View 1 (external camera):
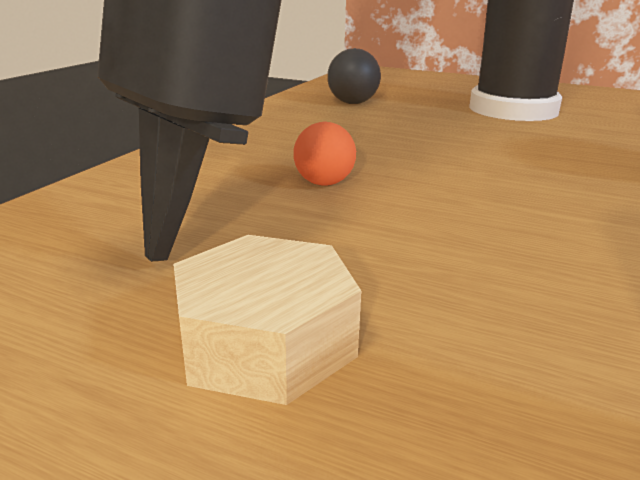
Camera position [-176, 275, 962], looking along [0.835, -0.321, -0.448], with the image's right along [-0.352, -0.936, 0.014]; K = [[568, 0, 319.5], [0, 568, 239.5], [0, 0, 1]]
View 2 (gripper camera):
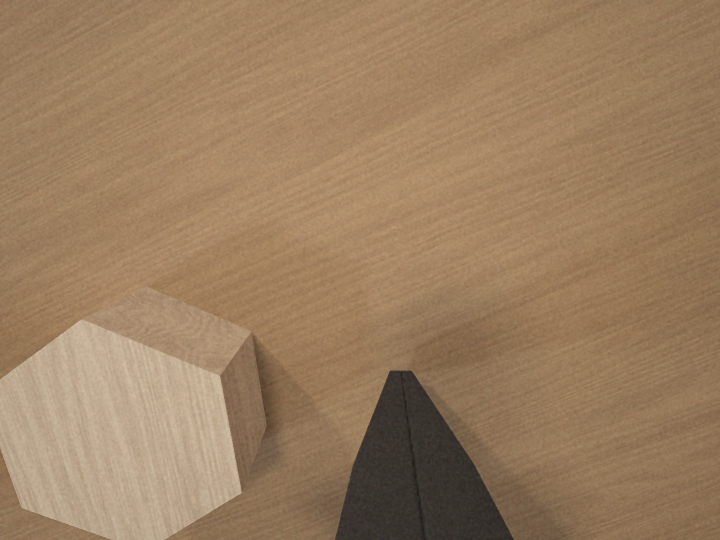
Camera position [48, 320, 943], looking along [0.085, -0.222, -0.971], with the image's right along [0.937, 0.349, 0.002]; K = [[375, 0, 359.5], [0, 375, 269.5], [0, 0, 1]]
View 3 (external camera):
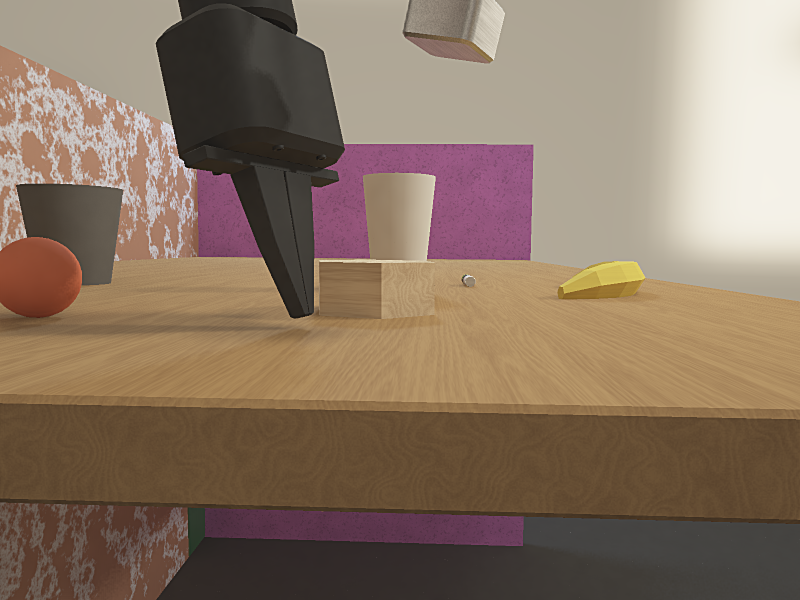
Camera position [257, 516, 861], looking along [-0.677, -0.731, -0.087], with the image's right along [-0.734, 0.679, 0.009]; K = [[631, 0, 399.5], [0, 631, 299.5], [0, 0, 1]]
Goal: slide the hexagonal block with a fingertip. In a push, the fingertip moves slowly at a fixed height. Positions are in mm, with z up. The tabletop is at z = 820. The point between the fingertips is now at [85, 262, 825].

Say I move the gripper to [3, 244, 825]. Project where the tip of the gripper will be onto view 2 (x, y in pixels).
[153, 345]

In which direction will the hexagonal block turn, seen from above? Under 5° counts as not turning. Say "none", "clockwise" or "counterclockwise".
counterclockwise
